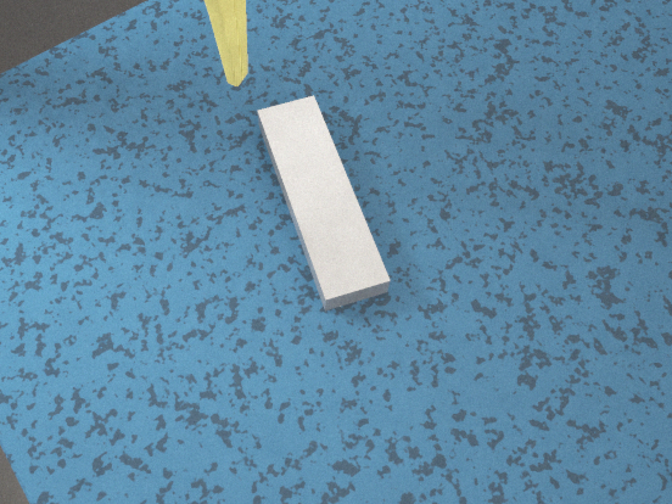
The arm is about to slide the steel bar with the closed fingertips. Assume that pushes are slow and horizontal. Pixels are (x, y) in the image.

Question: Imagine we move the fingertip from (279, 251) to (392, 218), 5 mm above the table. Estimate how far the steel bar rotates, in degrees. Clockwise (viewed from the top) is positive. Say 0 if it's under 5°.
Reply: -44
